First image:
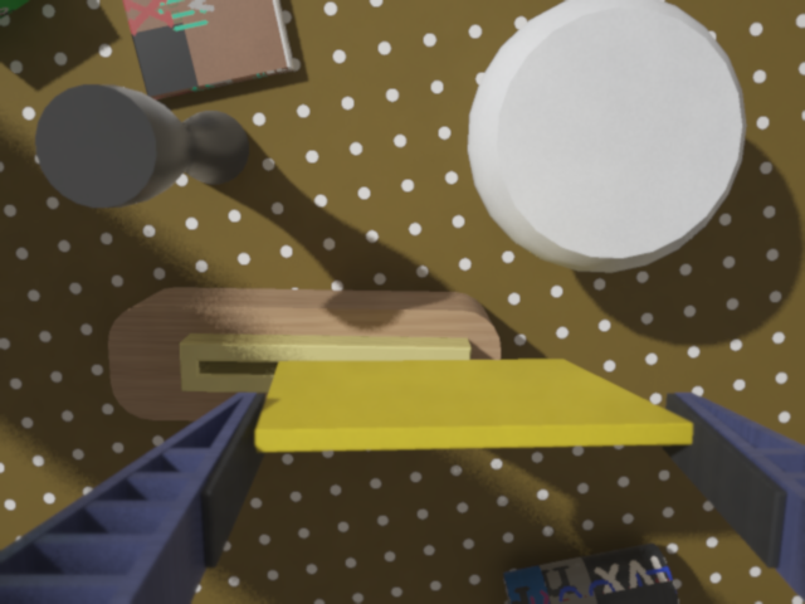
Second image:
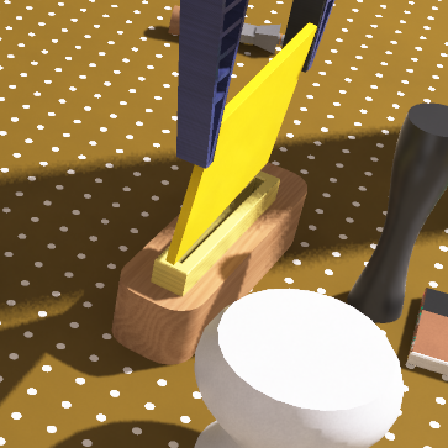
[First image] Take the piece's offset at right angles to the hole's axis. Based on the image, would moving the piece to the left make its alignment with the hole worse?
No

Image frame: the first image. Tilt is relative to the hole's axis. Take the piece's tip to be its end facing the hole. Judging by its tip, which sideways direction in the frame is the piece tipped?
Left

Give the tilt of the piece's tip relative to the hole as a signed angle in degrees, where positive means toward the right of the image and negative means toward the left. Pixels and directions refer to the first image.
-5°

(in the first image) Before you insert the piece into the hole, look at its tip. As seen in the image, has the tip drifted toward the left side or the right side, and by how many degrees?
The left side, 5 degrees

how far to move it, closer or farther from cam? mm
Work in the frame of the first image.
farther, 10 mm

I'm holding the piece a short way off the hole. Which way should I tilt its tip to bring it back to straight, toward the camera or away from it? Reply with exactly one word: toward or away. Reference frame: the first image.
toward
